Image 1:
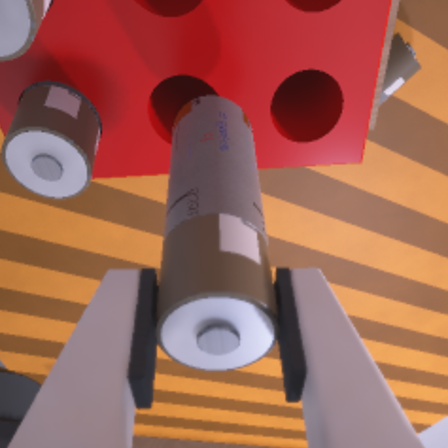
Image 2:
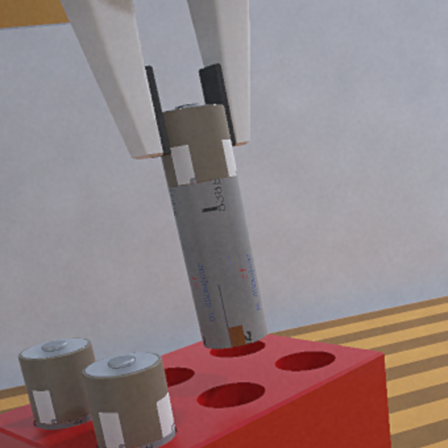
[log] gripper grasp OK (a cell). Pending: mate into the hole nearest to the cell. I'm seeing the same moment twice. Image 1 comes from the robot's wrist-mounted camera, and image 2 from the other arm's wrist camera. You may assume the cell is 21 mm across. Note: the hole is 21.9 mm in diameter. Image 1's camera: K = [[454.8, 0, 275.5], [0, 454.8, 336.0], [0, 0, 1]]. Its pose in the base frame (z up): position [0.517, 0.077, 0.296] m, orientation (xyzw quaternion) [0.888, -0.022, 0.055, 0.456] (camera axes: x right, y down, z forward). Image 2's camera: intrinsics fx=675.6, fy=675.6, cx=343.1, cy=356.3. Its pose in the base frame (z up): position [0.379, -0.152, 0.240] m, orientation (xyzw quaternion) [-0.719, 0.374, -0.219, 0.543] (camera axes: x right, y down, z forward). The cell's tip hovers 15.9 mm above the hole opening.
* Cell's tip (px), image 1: (213, 136)
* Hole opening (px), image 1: (186, 114)
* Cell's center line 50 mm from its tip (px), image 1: (216, 259)
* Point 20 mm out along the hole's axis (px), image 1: (186, 154)
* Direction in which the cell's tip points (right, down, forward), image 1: [-0.10, -0.77, 0.64]
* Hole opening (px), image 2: (231, 394)
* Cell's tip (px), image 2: (236, 339)
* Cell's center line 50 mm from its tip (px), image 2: (202, 180)
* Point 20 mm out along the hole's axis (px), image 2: (221, 334)
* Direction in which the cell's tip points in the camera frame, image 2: [0.16, 0.95, 0.28]
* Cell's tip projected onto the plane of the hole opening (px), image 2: (243, 385)
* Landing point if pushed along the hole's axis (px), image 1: (211, 105)
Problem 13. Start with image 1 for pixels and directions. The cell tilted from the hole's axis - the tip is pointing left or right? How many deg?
Right, 1°
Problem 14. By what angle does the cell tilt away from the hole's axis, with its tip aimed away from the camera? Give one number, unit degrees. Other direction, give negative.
+4
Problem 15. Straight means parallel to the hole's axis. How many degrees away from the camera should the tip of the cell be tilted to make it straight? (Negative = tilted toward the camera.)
-4°
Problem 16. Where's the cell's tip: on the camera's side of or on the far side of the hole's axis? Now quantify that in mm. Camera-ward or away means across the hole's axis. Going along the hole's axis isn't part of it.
Camera's side, 2.9 mm
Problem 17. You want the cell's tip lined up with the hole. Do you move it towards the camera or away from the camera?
Away
